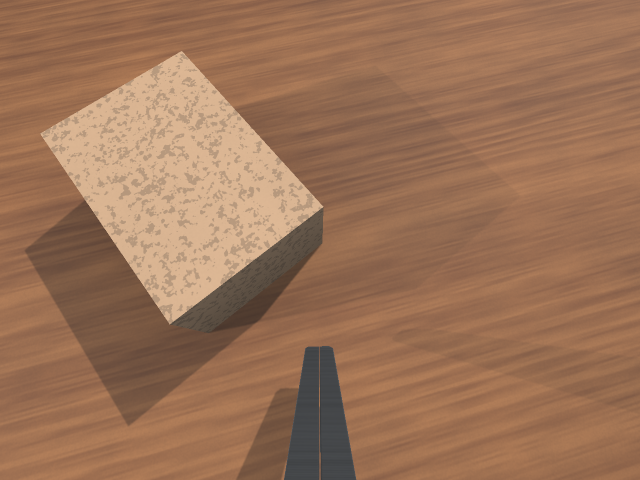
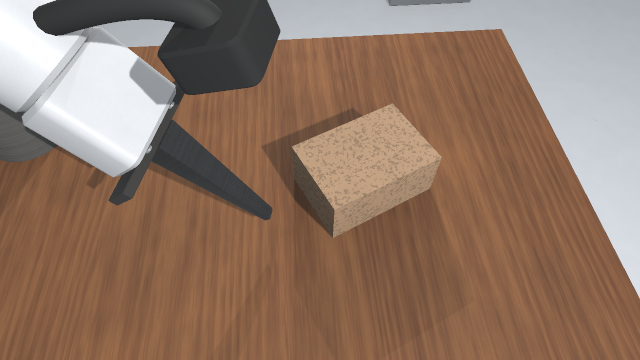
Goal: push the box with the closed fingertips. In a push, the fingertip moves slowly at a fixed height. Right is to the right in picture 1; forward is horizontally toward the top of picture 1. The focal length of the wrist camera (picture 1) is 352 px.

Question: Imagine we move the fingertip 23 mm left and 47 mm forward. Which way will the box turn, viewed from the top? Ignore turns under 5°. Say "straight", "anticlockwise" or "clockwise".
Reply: anticlockwise

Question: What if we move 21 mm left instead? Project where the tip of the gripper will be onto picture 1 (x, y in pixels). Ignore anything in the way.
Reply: (262, 350)

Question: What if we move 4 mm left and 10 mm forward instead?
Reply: (309, 321)

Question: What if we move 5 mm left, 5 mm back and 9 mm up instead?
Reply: (305, 365)

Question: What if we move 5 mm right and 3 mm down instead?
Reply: (333, 350)
